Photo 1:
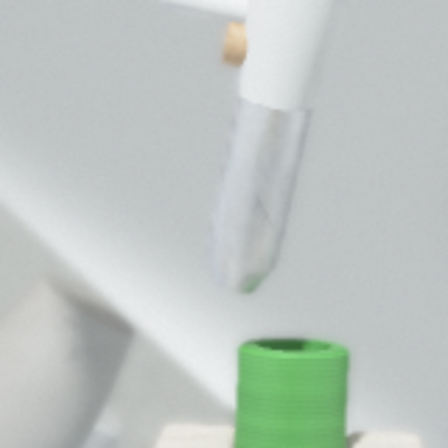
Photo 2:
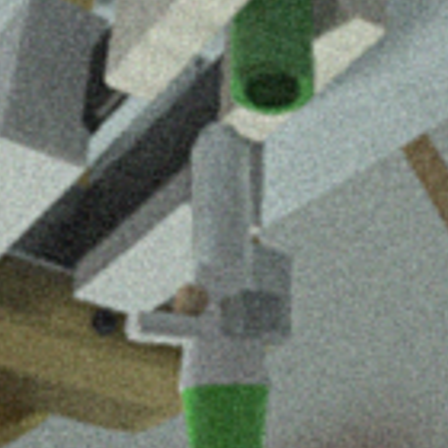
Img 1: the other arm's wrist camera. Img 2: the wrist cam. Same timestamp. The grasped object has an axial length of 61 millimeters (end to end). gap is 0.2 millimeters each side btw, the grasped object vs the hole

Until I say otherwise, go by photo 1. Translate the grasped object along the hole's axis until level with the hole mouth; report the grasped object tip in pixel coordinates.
(233, 348)
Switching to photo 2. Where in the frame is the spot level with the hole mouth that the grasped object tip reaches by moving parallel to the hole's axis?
(220, 91)
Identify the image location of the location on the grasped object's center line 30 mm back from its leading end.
(225, 388)
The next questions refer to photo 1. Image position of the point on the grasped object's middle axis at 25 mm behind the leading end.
(296, 5)
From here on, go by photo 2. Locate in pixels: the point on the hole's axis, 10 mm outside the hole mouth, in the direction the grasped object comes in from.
(273, 160)
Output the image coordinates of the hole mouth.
(272, 91)
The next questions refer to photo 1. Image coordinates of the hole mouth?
(293, 345)
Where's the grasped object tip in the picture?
(235, 285)
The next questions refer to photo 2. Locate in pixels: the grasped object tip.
(219, 128)
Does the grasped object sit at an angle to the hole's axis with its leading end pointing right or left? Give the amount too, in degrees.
left, 3 degrees
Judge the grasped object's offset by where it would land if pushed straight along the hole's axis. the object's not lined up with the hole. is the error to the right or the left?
to the left
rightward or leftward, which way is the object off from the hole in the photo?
leftward
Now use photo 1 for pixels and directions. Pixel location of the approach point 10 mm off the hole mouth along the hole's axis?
(297, 233)
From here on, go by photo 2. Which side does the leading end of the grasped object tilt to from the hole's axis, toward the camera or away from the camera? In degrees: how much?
toward, 16 degrees
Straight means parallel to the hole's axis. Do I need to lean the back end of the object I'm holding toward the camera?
Yes.
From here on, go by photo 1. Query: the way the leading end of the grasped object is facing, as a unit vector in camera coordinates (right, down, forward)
[-0.22, 0.92, 0.33]
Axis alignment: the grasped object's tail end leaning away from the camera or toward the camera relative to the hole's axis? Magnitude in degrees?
toward, 13 degrees
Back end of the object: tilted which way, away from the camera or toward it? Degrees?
Toward the camera, 13°
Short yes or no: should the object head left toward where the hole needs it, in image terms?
No
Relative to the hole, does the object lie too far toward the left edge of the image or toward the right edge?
It lies too far toward the left edge.
